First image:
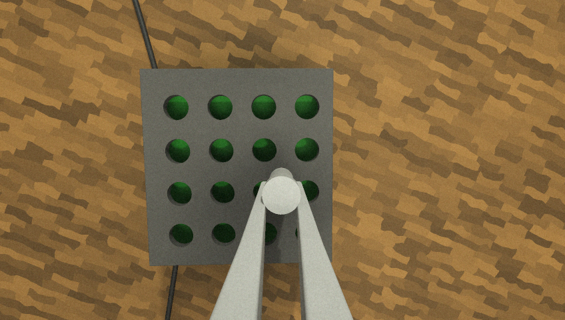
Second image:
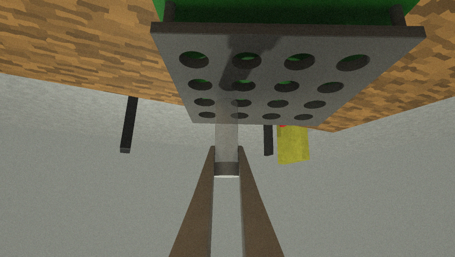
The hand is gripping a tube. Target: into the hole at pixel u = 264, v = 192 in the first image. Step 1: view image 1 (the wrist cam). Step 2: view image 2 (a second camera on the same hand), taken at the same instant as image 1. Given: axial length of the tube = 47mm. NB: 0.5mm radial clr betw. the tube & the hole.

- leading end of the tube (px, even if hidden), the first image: (281, 179)
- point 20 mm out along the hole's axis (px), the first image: (263, 200)
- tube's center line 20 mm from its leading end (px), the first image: (281, 184)
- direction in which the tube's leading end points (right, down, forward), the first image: [0.00, -0.08, 1.00]
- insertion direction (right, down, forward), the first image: [-0.03, -0.09, 1.00]
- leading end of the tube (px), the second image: (226, 101)
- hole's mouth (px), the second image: (243, 85)
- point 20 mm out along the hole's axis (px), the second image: (243, 116)
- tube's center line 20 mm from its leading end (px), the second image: (226, 131)
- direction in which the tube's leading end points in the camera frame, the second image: [0.00, -0.96, 0.29]
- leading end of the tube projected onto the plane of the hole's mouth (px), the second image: (226, 92)
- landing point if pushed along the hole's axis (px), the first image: (281, 177)

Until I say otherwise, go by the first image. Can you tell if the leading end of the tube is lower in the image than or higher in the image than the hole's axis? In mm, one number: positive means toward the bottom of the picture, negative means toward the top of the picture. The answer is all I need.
-9.6

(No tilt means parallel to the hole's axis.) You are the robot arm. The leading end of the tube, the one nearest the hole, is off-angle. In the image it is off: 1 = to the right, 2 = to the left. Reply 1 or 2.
1

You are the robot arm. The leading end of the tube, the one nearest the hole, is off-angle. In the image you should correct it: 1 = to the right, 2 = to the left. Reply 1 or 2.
2

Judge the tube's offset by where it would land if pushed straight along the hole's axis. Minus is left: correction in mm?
-10.1 mm

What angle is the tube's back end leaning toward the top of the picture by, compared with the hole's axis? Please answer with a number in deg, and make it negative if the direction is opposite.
1

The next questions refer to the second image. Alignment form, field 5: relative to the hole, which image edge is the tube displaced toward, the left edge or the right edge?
Left edge

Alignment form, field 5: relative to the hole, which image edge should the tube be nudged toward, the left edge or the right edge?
Right edge
